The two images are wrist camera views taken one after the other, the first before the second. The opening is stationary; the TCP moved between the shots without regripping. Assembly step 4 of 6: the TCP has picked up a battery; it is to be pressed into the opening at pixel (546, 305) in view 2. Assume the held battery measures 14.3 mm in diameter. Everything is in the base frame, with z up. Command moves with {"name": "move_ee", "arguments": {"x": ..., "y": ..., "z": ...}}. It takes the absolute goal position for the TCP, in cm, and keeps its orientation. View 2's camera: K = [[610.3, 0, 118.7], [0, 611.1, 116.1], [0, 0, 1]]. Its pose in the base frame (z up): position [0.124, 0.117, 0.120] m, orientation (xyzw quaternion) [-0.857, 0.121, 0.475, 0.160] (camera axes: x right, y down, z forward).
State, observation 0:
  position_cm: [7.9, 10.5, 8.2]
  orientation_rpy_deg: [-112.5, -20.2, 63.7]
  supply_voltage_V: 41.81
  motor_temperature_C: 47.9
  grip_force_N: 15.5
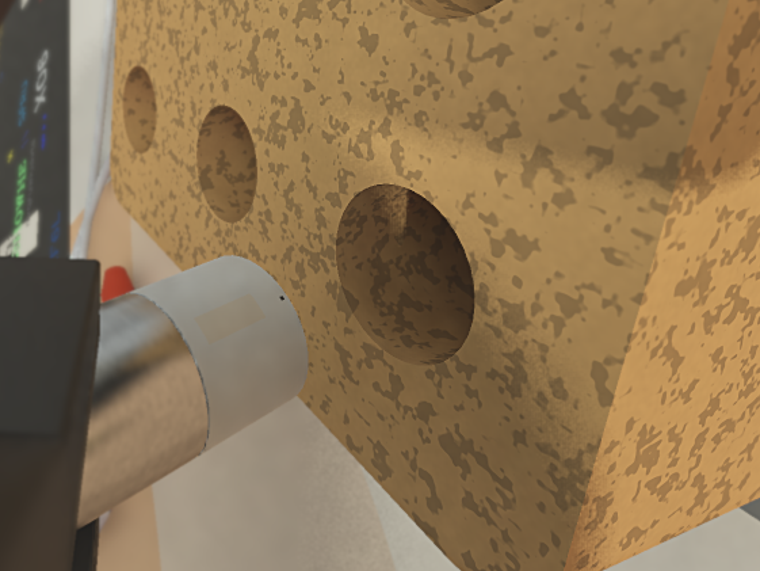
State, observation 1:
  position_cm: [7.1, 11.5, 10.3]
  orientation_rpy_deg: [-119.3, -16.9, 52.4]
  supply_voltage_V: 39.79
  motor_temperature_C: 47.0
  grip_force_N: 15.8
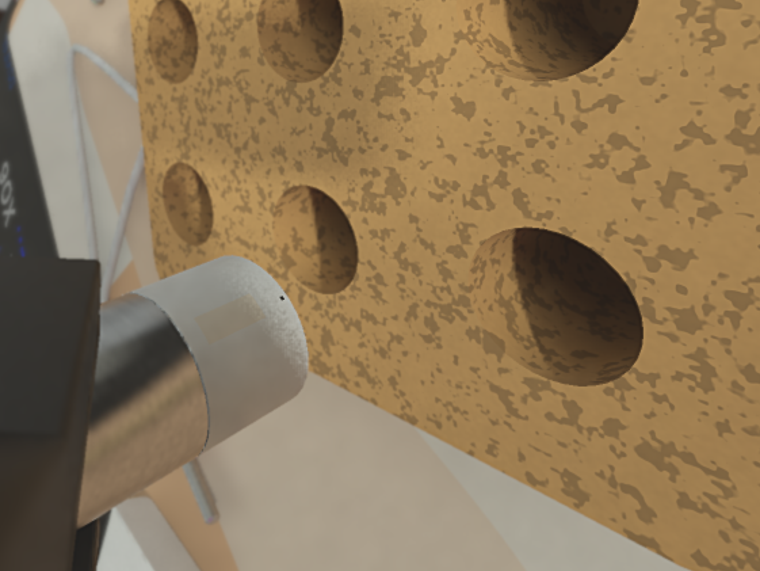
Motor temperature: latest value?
47.0 C

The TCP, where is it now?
[7.1, 11.5, 10.3]

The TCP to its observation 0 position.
{"name": "move_ee", "arguments": {"x": 7.9, "y": 10.5, "z": 8.2}}
